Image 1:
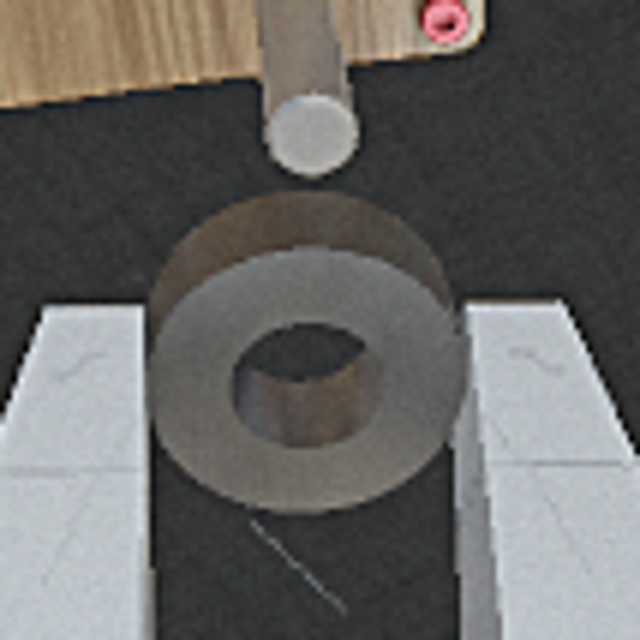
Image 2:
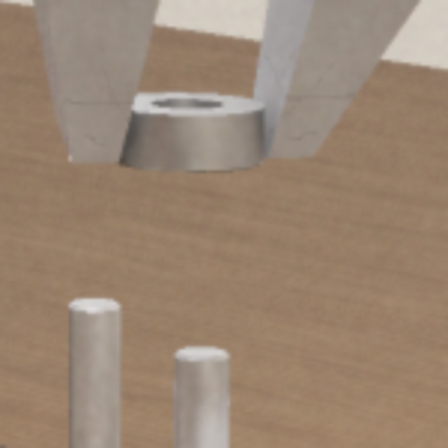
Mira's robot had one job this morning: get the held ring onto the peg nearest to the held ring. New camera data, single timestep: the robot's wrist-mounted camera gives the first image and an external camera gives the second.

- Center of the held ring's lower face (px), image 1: [300, 322]
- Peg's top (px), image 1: [312, 138]
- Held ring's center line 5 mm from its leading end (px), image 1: [304, 359]
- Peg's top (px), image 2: [201, 351]
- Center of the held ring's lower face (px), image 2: [187, 160]
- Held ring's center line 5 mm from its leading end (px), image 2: [187, 127]
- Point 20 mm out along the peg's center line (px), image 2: [202, 223]
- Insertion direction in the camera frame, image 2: [-0.04, 0.97, 0.23]
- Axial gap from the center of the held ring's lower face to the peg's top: 30 mm
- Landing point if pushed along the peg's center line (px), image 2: [185, 353]
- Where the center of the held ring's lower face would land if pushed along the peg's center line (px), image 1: [282, 145]
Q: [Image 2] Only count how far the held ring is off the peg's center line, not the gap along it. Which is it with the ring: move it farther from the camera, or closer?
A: Move it farther from the camera, 1 mm.
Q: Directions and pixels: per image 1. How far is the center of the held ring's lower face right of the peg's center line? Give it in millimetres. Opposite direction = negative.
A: -3
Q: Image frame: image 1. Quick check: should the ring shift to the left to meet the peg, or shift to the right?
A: It should shift to the right.
